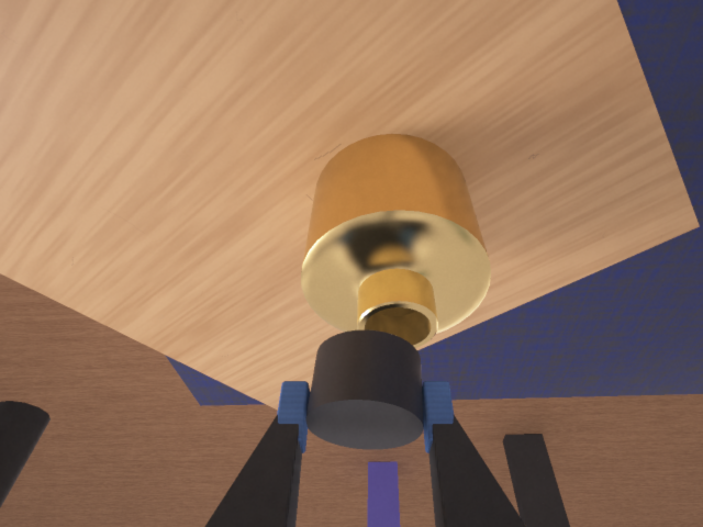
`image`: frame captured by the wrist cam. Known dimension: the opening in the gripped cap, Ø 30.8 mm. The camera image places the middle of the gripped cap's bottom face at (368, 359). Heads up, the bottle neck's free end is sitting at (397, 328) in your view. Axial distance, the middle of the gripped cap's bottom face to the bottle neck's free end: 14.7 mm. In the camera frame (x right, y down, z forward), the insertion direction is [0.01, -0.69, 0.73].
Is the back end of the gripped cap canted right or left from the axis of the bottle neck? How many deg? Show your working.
Leading end at (368, 359)
20 mm back along its center line: (364, 419)
If it were straight, that would be at (368, 419)
The difference has a component of 3.6 px left
At about 3.43 px/mm, that's 3.6 / 3.43 = 1.0 mm
Its back end leans asin(1.0 / 20) = 3° that way, so its leading end points right
=> Left, 3 degrees
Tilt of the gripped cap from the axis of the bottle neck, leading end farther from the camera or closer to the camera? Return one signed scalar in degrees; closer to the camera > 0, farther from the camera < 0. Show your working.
If it were straight, the gripped cap would be seen about 57° from end-on
It's seen about 59° from end-on
Its back end leans 59 - 57 = 2° farther from the camera, so its leading end points closer to the camera
=> +2
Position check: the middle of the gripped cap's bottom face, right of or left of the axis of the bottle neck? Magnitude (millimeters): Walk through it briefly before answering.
Leading end at (368, 359), bottle neck at (397, 328)
Gap along the axis ≈ 14.7 mm
Pushed straight on, it lands at (368, 323)
Its miss has a component of 28.9 px left
Scale that way ≈ 2.83 px/mm
Offset = 28.9 / 2.83 = 10.2 mm
=> Left, 10.2 mm
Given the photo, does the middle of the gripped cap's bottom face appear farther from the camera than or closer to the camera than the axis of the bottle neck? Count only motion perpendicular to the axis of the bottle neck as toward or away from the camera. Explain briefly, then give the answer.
Leading end at (368, 359), bottle neck at (397, 328)
Gap along the axis ≈ 14.7 mm
Pushed straight on, it lands at (368, 323)
Its miss has a component of 6.0 px closer to the camera
Scale that way ≈ 1.74 px/mm
Offset = 6.0 / 1.74 = 3.4 mm
=> Closer
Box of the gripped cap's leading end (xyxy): [316, 329, 420, 385]
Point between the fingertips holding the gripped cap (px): (365, 388)
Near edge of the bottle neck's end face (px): (397, 303)
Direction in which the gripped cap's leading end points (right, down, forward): [0.06, -0.71, 0.70]
